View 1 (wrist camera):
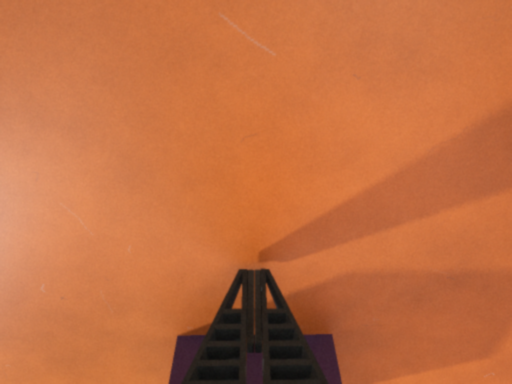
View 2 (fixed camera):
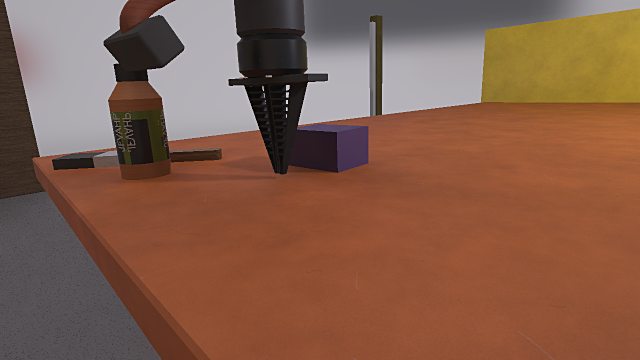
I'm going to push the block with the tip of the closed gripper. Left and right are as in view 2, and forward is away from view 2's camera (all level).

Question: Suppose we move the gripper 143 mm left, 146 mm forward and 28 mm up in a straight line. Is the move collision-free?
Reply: Yes
